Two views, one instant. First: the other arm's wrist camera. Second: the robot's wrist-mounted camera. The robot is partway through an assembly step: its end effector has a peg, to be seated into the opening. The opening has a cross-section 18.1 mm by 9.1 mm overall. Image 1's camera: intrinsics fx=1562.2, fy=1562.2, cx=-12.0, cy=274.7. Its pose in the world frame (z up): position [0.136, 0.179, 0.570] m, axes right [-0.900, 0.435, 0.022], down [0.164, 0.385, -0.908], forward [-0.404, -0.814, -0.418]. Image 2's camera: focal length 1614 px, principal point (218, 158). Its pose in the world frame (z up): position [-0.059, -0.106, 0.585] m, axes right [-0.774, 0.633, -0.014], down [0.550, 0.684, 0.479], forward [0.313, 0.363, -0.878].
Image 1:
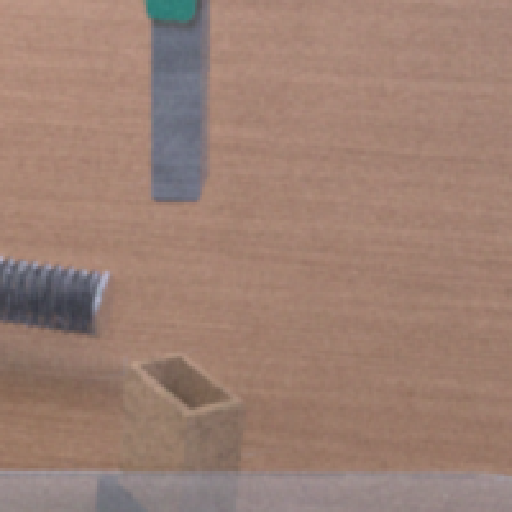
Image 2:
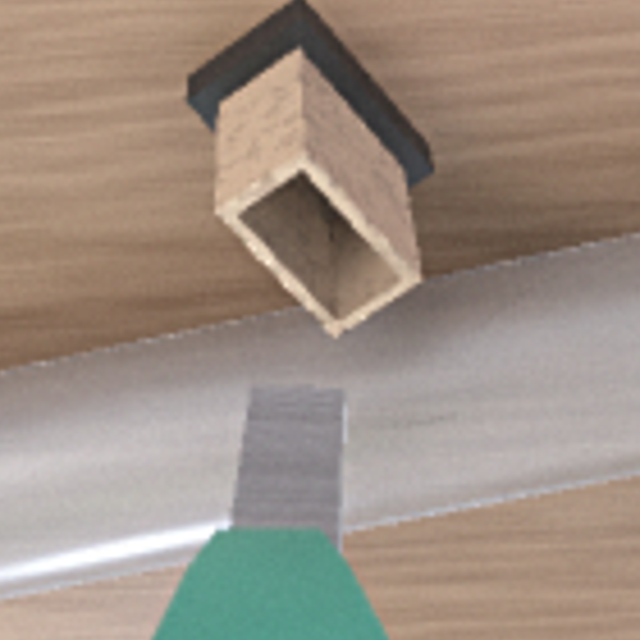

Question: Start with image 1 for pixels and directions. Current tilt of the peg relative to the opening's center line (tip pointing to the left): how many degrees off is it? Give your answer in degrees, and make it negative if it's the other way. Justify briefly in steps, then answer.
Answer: Tip at (180, 190)
20 mm back along its center line: (180, 75)
If it were straight, that would be at (189, 78)
The difference has a component of 8.5 px to the left
At about 6.04 px/mm, that's 8.5 / 6.04 = 1.4 mm
Its tail end leans asin(1.4 / 20) = 4° that way, so its tip points to the right
Final answer: -4
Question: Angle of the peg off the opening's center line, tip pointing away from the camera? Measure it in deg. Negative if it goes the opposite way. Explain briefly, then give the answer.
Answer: If it were straight, the peg would be seen about 69° from end-on
It's seen about 76° from end-on
Its tail end leans 76 - 69 = 7° further from the camera, so its tip points nearer to the camera
Final answer: -7
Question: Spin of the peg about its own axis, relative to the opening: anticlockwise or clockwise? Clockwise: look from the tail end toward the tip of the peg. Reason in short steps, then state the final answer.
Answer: Across its tip, its midline runs from (161, 190) to (199, 191)
Matched to the opening, that would run from (164, 193) to (196, 188)
So it's rolled about 38° clockwise
Final answer: Clockwise
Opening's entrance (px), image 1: (184, 381)
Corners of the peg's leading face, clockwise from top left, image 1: (166, 179), (202, 180), (195, 202), (156, 201)
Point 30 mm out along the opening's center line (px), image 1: (197, 229)
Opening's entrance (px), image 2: (320, 248)
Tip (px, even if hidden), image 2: (298, 466)
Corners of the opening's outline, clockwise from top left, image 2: (235, 215), (302, 168), (403, 280), (337, 323)
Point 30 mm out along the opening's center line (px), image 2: (333, 419)
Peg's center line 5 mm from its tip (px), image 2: (295, 498)
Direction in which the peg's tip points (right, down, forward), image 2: [0.09, -0.38, 0.92]
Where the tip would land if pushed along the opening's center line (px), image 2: (288, 248)
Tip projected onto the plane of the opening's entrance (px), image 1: (165, 379)
